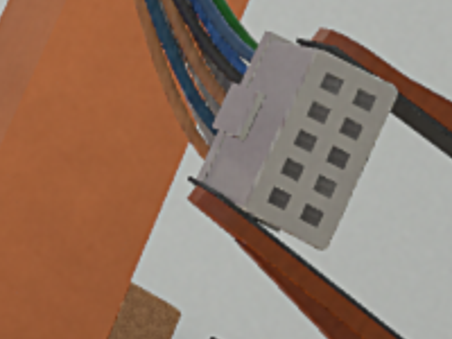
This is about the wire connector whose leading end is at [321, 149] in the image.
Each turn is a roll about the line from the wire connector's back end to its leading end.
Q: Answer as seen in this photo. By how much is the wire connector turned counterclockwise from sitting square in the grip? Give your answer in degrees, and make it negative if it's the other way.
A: 12
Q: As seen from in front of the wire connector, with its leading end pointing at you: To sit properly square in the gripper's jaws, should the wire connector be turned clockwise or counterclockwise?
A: Clockwise
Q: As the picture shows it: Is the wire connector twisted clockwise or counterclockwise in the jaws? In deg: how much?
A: Counterclockwise, 12°
